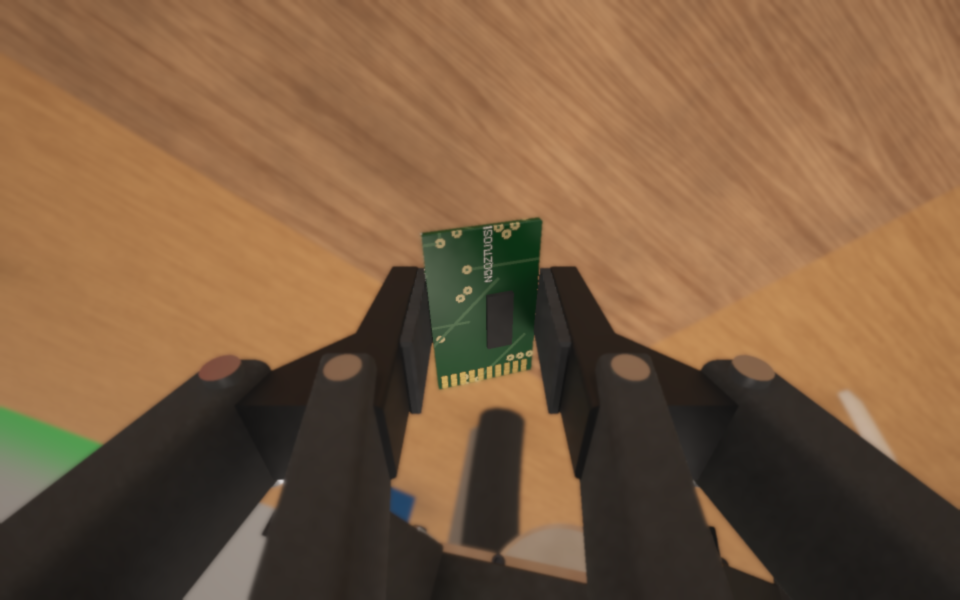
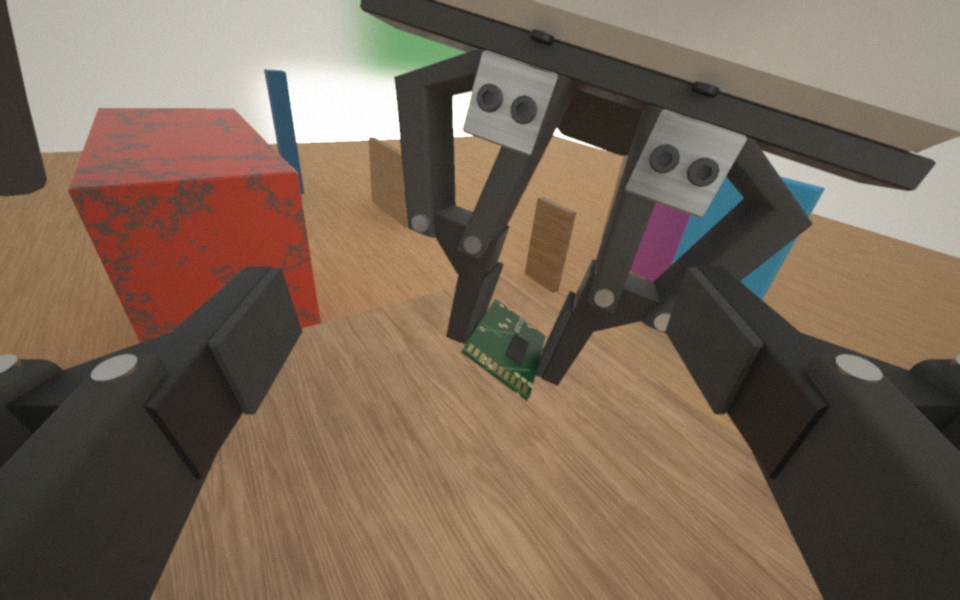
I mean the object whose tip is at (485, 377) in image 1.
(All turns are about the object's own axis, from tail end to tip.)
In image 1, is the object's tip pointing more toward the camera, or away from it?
away

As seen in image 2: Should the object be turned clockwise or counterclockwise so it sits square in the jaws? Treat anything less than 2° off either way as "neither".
counterclockwise

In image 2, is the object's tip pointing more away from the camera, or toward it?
toward
